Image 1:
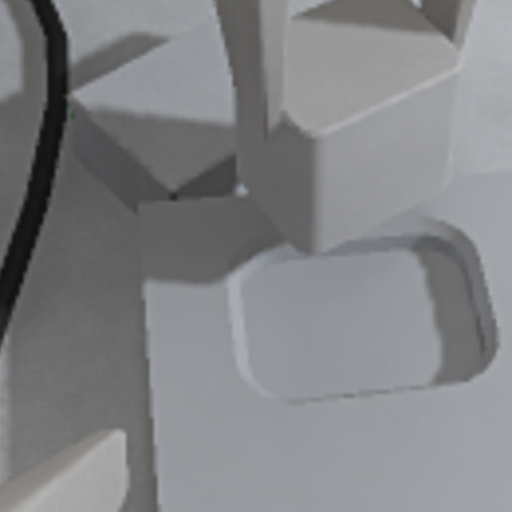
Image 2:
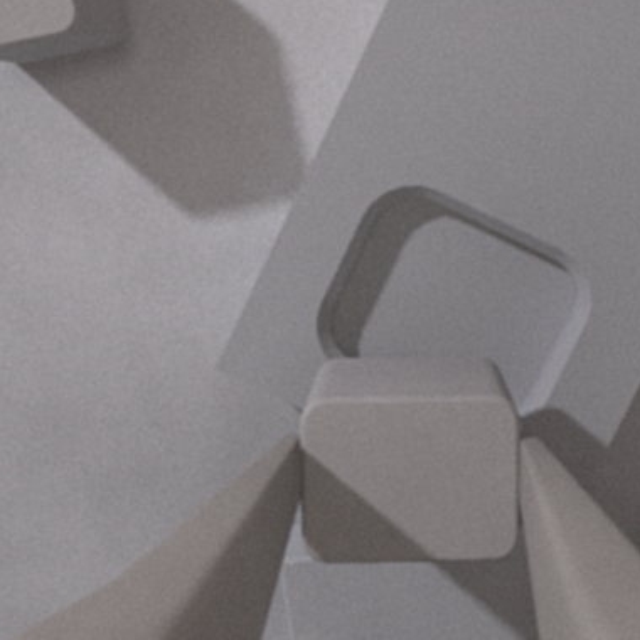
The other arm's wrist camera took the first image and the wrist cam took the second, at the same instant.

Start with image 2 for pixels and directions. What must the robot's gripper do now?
Tilt the gripped item's back end 2° down in the image, pivoting on its leading end. Turn it 26° clockwise, as seen from its back end. Shift the gripped item 7.0 mm right and 15.8 mm up in the image. Then slide it straight in.
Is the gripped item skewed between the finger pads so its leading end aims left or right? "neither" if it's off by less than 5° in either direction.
neither
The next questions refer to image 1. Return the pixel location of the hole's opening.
(361, 304)
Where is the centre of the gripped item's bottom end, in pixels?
(344, 177)
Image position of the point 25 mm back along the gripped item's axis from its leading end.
(348, 66)
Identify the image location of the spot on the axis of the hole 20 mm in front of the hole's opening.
(366, 219)
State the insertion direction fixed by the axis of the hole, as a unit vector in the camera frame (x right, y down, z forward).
[-0.10, 0.69, 0.72]
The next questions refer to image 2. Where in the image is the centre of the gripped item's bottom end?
(409, 427)
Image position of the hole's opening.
(453, 313)
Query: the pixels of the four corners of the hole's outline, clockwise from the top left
(392, 182), (594, 279), (513, 440), (313, 346)
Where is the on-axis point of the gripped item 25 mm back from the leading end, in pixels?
(410, 475)
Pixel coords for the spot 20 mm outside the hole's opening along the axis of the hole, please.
(456, 339)
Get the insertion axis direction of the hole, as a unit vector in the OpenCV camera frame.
[-0.01, -0.12, 0.99]
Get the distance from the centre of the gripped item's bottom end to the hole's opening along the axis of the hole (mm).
10.2 mm
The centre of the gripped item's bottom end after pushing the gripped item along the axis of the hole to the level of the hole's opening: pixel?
(410, 409)
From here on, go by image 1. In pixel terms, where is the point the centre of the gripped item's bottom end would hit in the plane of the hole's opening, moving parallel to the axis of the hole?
(342, 220)
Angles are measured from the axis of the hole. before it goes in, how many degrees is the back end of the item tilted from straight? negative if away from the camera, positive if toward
+3°
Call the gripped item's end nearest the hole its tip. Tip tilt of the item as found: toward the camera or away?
As found, the tip is tilted 3° away from the camera.
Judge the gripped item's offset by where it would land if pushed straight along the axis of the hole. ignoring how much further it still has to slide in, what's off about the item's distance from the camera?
it's too far
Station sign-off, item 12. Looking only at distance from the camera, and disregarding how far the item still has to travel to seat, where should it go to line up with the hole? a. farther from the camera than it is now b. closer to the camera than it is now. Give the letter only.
b
